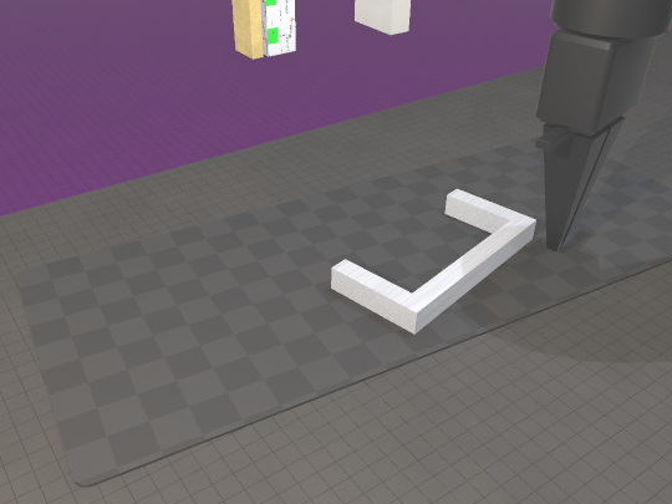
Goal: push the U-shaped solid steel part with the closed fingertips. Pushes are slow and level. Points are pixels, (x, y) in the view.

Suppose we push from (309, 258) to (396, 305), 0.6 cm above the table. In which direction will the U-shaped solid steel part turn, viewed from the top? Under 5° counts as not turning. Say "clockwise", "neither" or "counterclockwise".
counterclockwise
